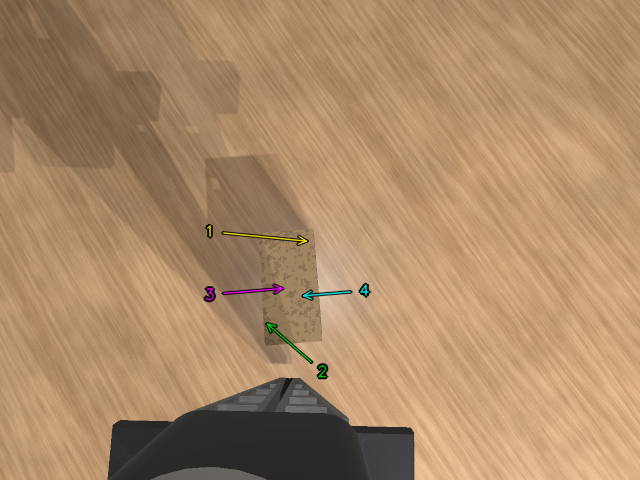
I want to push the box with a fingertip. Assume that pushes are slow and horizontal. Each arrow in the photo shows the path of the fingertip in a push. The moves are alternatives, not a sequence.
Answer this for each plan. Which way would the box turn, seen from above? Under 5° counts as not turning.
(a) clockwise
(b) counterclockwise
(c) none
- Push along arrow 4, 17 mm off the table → a
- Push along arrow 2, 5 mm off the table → a
